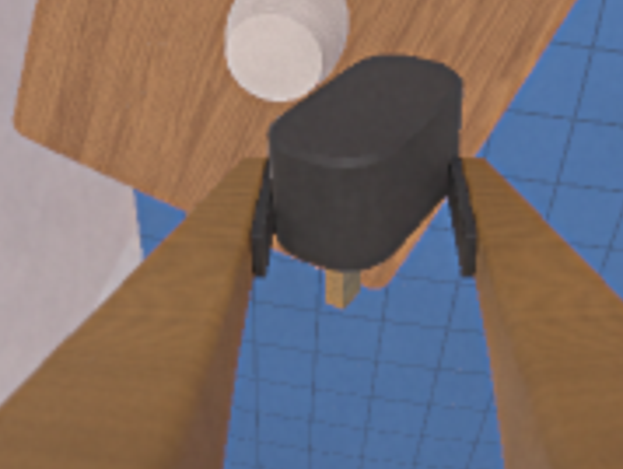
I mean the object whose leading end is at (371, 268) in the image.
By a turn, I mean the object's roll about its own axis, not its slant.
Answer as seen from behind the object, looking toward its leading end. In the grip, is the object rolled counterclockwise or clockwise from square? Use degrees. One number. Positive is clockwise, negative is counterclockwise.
31

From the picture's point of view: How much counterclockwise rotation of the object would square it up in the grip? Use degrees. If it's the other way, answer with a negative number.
31

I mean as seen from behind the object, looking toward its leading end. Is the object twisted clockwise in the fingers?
yes
